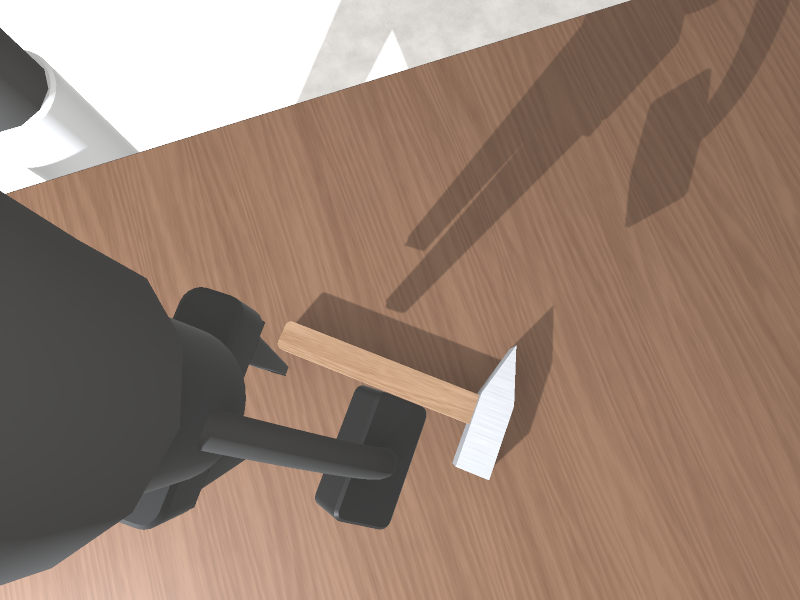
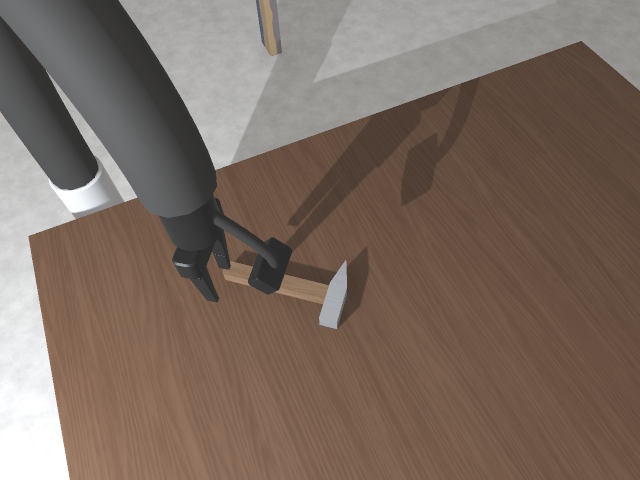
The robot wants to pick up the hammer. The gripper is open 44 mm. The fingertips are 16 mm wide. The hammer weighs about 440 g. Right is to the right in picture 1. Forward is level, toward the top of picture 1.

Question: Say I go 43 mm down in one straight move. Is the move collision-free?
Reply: Yes.
